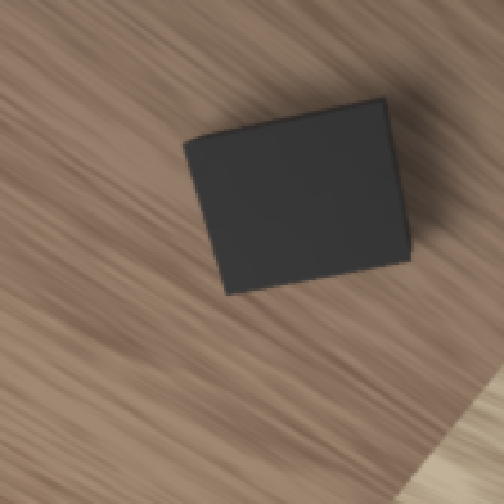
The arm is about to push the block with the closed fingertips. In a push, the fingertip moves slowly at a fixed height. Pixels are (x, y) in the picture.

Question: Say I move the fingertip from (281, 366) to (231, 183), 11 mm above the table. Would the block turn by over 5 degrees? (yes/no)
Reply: yes

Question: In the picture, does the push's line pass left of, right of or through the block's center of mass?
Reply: Left of it

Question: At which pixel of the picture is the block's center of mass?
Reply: (304, 197)

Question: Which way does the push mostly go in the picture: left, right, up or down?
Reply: up
